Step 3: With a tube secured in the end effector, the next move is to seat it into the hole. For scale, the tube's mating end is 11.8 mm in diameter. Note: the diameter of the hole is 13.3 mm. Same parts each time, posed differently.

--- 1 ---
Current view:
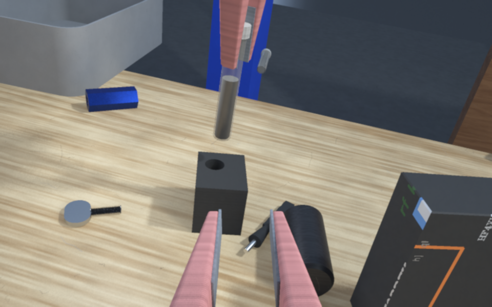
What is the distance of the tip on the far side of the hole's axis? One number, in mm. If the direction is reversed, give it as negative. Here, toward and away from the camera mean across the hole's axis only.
4.4
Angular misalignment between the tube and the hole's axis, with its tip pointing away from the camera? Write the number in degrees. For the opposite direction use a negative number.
0
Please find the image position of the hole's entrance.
[214, 164]
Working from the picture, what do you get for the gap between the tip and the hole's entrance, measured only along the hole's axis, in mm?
19.1 mm

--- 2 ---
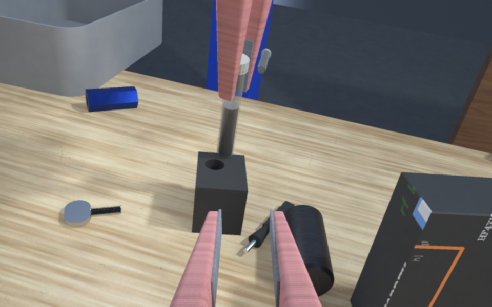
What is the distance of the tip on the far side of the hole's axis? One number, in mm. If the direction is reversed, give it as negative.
13.8
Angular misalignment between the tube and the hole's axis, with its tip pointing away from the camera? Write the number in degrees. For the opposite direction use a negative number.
10
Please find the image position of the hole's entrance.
[214, 164]
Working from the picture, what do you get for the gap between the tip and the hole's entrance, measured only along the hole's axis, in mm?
1.4 mm

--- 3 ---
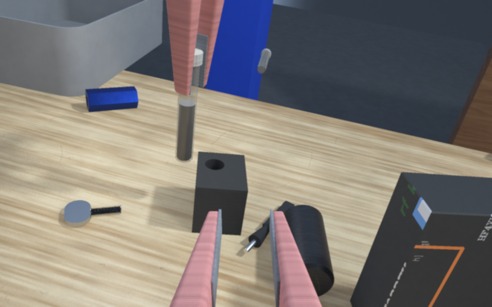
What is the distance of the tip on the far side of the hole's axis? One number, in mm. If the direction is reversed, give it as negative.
4.2
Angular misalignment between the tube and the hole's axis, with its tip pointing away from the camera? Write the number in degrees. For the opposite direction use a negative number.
0
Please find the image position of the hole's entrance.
[214, 164]
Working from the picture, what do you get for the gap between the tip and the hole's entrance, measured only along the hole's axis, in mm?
0.2 mm

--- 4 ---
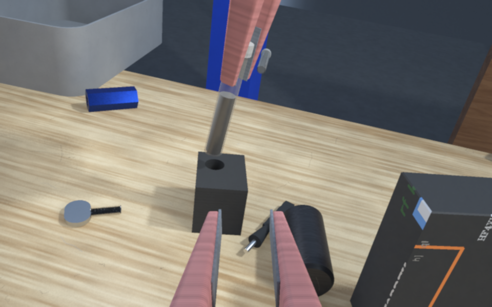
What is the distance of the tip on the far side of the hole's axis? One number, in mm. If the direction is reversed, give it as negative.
-3.3
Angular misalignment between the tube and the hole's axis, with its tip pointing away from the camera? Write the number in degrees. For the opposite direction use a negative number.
-2
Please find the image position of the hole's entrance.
[214, 164]
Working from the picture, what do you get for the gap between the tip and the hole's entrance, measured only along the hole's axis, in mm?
11.4 mm

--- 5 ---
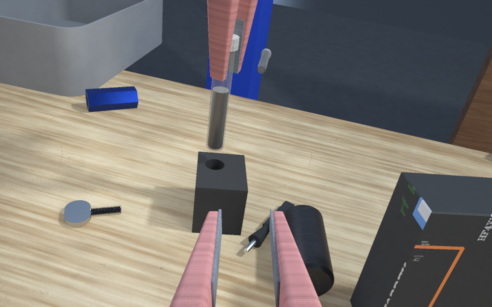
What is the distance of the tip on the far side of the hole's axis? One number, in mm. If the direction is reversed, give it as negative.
3.2
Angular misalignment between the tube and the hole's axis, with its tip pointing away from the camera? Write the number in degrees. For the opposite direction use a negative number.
0
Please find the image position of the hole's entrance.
[214, 164]
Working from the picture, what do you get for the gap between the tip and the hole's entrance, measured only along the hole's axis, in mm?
11.7 mm

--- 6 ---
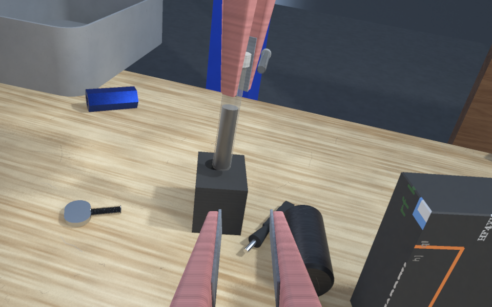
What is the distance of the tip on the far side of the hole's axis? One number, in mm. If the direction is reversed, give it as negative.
-10.1
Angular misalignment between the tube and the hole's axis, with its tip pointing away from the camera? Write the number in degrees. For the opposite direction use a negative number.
-6
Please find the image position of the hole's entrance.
[214, 164]
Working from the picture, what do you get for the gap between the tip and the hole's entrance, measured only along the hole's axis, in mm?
5.2 mm

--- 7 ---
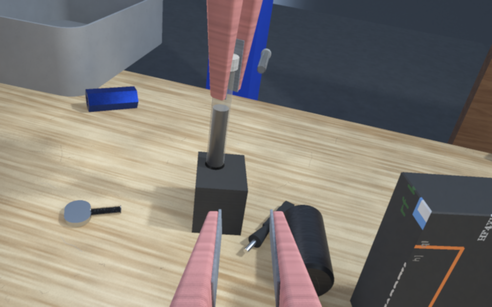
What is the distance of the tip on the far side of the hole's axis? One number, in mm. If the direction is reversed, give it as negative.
0.0
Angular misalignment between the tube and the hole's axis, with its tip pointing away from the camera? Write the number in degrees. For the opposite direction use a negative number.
0
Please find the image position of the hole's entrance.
[214, 164]
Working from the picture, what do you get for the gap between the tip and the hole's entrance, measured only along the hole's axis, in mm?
1.1 mm

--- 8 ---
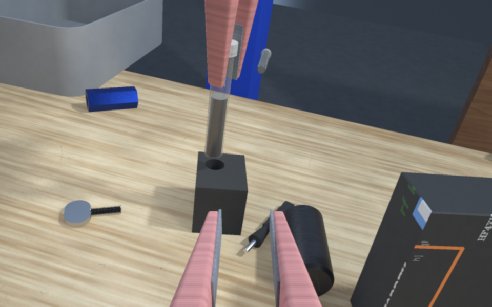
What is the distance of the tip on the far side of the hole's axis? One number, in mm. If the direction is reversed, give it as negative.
-4.7
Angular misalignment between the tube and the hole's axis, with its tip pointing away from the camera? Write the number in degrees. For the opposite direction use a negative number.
0
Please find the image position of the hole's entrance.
[214, 164]
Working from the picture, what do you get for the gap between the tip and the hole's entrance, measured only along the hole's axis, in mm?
10.7 mm
